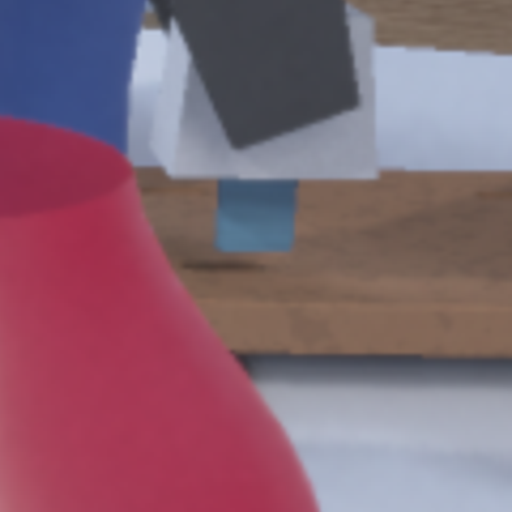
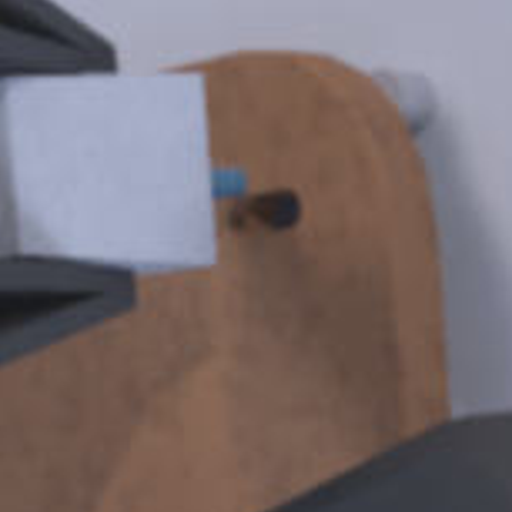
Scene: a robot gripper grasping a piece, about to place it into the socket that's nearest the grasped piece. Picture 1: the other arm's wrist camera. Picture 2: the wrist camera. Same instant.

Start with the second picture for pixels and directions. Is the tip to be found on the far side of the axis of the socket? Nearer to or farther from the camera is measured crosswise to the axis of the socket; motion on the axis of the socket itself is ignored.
yes
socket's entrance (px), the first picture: (222, 266)
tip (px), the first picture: (253, 249)
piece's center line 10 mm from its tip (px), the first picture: (259, 157)
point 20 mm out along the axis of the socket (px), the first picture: (235, 83)
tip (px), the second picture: (217, 186)
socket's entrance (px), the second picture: (263, 212)
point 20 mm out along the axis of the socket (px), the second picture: (64, 210)
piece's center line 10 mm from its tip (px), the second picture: (120, 184)
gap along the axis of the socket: 2.6 mm
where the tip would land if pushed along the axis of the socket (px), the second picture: (241, 187)
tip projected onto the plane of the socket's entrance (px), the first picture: (251, 272)
